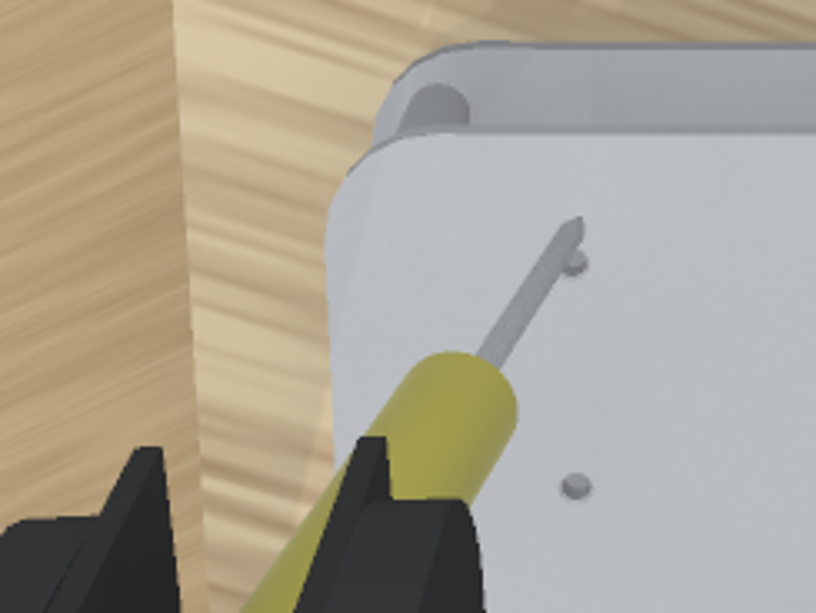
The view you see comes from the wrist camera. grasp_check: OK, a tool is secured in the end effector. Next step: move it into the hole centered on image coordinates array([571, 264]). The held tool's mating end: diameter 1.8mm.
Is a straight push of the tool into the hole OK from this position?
Not yet. Swing the tool's rear end 8 deg right and 3 deg towards the camera, pivoting on its tip. Shift the tool 7 mm away from the camera. Then slide it straight in.

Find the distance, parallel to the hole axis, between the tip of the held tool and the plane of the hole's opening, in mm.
8 mm

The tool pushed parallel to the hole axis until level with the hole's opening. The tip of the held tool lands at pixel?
(592, 177)

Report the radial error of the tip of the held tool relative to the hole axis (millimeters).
7 mm
